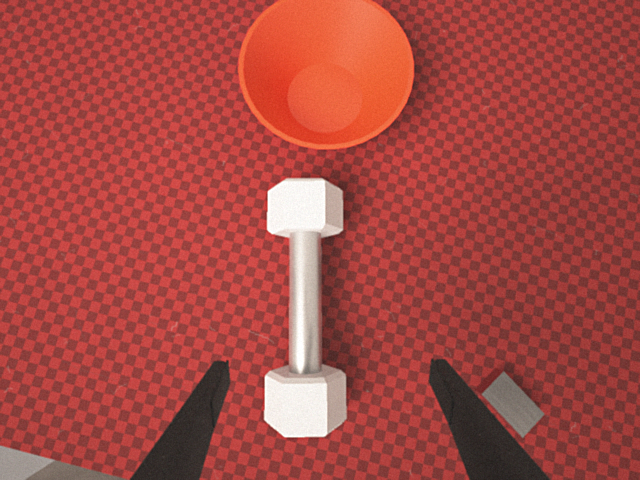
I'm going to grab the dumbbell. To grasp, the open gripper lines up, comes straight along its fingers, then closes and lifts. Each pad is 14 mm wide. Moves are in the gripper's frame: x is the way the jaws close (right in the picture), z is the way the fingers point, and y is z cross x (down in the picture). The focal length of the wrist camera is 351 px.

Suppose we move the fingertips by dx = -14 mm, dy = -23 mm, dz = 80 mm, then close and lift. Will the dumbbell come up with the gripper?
No
